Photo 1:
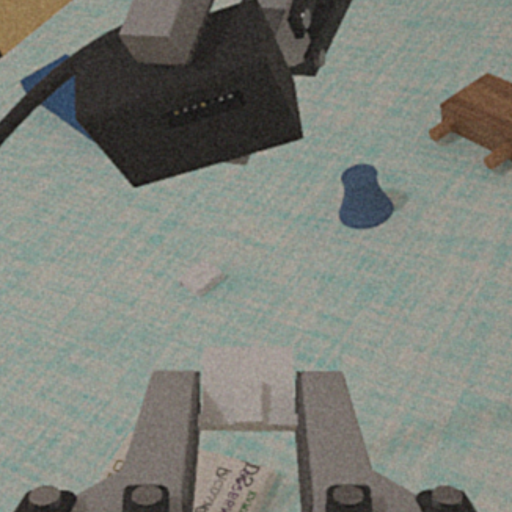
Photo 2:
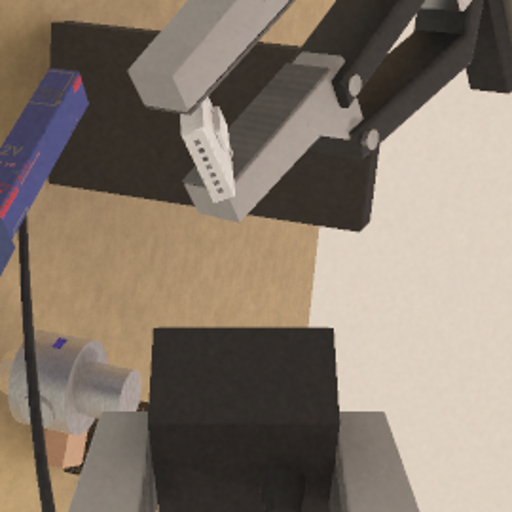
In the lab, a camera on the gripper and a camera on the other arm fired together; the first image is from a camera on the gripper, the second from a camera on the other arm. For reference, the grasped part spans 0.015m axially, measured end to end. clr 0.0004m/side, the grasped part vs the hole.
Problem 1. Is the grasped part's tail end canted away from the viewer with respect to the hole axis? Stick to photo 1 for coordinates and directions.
Yes

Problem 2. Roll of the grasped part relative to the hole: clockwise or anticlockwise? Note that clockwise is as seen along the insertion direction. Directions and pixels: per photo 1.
Clockwise

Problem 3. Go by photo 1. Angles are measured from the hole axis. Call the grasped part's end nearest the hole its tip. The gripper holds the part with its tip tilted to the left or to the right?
The tip is tilted to the right.

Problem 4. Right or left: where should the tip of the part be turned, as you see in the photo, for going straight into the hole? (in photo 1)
left

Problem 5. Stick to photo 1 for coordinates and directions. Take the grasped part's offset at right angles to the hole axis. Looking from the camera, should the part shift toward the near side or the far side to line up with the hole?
Near side

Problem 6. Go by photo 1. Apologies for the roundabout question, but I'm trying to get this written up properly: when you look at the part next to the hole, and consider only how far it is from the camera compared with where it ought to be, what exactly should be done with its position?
Move it closer to the camera
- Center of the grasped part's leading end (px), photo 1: (248, 350)
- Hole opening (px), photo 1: (203, 110)
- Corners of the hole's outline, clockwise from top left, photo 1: (159, 114), (239, 89), (248, 105), (169, 129)
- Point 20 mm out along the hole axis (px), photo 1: (211, 189)
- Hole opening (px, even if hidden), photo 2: (279, 384)
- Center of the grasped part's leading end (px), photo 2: (209, 167)
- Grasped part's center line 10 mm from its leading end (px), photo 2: (206, 136)
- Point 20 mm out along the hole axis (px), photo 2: (276, 289)
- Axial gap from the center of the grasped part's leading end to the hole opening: 50.1 mm
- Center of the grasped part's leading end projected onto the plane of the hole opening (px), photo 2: (203, 384)
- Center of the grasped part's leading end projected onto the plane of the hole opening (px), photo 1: (225, 143)

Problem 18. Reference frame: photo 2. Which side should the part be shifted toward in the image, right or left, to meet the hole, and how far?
Right, 12.2 mm

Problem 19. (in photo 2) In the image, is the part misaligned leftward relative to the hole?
Yes

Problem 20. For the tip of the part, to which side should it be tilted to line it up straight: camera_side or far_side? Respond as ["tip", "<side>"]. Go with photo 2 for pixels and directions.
["tip", "far_side"]

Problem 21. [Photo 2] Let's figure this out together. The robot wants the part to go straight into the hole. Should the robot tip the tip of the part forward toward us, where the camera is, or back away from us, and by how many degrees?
Back away from us, 8 degrees.
